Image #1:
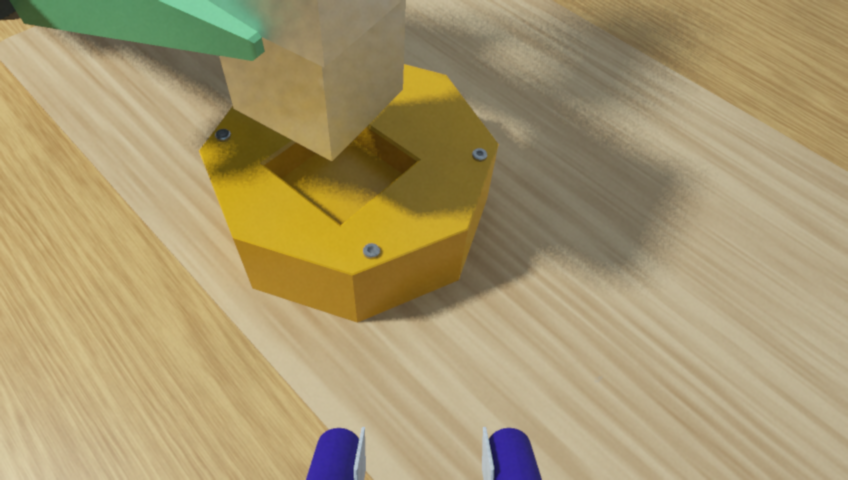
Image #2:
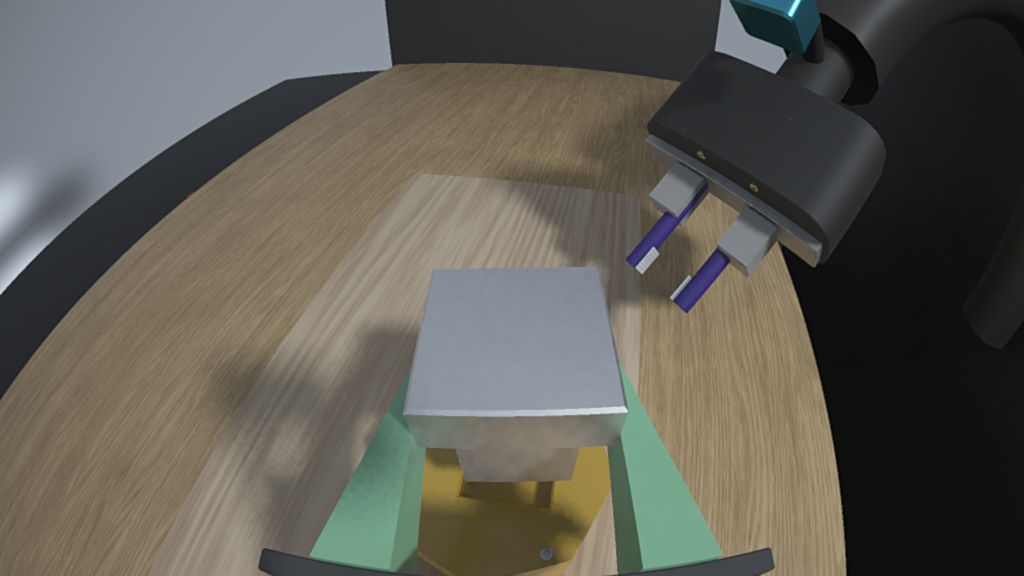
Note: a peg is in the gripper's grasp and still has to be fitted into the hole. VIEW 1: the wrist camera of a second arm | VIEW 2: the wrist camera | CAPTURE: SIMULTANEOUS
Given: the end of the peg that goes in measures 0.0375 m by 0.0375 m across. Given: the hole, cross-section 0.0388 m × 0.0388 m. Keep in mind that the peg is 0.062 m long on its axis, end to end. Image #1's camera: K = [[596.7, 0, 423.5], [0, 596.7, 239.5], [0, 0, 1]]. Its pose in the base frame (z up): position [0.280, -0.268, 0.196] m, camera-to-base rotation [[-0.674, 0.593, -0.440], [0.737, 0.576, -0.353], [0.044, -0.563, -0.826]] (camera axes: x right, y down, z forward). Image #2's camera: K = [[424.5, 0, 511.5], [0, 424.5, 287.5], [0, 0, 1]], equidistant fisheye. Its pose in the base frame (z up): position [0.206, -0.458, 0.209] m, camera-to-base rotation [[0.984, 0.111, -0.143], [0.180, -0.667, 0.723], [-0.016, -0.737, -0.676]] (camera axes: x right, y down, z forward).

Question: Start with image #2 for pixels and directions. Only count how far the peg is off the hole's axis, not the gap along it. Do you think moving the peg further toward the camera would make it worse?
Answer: Yes
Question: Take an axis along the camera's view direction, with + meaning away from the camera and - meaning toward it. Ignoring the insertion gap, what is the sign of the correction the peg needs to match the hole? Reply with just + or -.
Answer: +
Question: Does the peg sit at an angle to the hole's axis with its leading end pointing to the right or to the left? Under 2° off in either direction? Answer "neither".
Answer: neither
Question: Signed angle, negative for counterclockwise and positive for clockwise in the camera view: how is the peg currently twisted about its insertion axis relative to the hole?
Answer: -9°
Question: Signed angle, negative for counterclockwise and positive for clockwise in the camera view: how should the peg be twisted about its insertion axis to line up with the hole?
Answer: 9°
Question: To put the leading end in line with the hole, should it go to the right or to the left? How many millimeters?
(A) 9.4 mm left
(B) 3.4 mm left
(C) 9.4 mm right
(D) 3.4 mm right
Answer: B
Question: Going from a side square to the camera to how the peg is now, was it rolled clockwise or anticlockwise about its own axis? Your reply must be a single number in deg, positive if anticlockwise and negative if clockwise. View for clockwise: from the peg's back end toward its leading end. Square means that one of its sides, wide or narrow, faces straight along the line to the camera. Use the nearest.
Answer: -1
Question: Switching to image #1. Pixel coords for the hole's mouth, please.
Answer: (341, 161)
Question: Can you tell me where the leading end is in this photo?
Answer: (320, 101)
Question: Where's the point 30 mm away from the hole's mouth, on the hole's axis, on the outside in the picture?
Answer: (334, 97)
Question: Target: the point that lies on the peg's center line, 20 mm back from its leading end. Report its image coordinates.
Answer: (314, 49)
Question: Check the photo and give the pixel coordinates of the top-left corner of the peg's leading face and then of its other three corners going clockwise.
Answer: (240, 110), (311, 51), (397, 93), (331, 159)
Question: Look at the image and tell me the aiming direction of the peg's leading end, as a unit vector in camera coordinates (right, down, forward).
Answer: [-0.05, 0.57, 0.82]
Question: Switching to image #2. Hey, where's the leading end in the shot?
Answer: (518, 437)
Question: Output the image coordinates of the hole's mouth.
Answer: (510, 461)
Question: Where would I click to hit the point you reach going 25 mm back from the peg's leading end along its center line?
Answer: (517, 403)
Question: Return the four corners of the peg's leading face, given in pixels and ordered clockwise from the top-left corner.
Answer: (474, 399), (561, 398), (567, 478), (469, 479)
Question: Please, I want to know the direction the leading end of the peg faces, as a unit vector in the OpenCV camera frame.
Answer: [0.03, 0.74, 0.67]
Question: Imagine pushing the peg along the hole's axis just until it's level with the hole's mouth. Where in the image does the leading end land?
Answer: (518, 467)
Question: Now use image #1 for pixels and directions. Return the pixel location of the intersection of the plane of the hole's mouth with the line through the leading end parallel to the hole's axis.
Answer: (328, 164)
